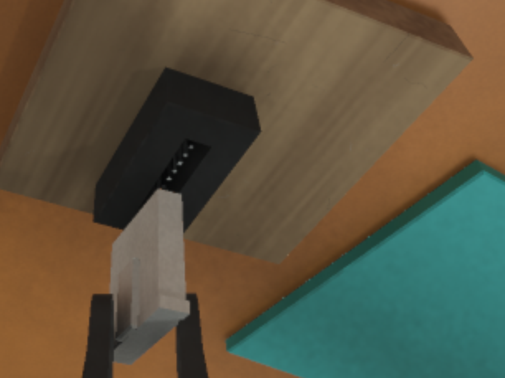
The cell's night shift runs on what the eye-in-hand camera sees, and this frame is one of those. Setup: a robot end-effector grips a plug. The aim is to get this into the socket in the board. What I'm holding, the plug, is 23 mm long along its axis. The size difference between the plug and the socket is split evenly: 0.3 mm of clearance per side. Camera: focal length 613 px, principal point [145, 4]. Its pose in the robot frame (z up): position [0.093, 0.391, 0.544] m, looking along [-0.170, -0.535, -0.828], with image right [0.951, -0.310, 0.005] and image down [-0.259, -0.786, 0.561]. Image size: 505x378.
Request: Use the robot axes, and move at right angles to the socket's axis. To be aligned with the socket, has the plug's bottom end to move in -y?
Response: no
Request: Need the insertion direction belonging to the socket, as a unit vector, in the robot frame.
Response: [0.00, 0.00, -1.00]
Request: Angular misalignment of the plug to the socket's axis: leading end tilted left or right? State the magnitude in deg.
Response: right, 1°
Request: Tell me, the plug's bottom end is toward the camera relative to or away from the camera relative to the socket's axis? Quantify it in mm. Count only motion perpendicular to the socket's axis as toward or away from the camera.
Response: away, 8 mm
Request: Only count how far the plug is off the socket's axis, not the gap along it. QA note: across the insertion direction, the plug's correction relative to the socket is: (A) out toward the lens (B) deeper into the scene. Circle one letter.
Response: A
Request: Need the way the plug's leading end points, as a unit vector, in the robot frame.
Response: [0.05, 0.10, -0.99]
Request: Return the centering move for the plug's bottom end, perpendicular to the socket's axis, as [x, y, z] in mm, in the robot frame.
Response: [7.6, 6.0, 0.0]
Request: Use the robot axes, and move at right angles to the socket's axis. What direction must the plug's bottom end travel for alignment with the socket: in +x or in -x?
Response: +x
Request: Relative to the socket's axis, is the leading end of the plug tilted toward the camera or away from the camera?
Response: toward
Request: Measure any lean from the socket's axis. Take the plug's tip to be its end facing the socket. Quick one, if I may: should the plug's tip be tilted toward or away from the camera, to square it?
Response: Away
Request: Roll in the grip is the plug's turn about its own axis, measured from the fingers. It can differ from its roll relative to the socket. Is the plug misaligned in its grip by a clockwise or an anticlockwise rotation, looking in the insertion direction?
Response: Clockwise
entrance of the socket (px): [172, 181]
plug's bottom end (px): [145, 219]
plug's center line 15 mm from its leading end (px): [144, 294]
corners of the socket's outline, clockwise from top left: [185, 138], [211, 146], [160, 219], [135, 212]
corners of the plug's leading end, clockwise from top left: [157, 187], [181, 193], [133, 248], [112, 243]
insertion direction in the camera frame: [-0.01, -0.56, 0.83]
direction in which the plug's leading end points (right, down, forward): [0.01, -0.65, 0.76]
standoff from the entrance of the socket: 3 mm
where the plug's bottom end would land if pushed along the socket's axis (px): [145, 207]
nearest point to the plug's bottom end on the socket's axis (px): [172, 193]
